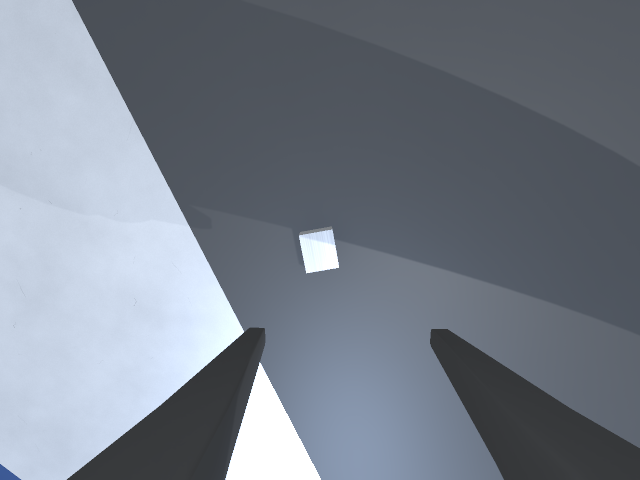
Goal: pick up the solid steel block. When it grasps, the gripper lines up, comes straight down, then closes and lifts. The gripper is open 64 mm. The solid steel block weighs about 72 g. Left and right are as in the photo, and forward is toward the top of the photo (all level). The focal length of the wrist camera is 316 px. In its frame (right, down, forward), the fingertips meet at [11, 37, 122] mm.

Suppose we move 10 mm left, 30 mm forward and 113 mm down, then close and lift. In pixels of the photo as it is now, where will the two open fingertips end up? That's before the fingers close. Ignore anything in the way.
[277, 220] and [366, 220]

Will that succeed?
No.
